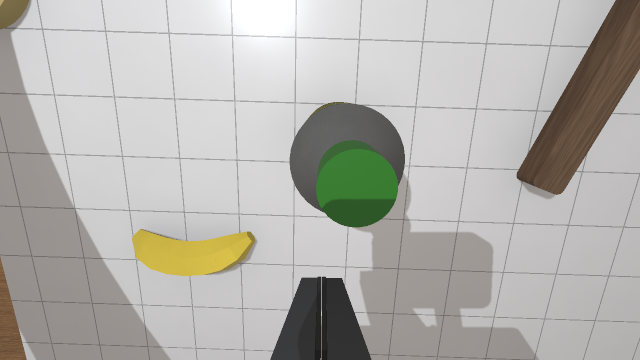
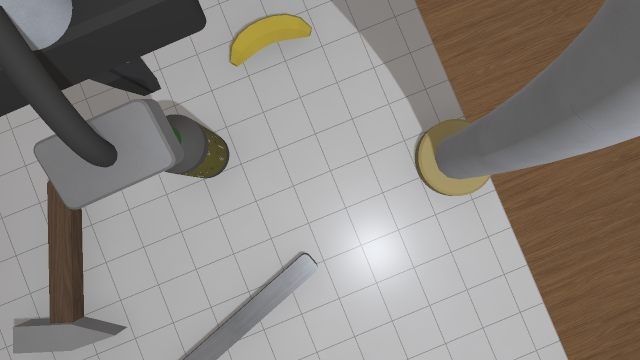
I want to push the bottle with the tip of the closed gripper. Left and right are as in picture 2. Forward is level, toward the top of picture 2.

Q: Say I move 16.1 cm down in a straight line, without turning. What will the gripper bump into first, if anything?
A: The bottle
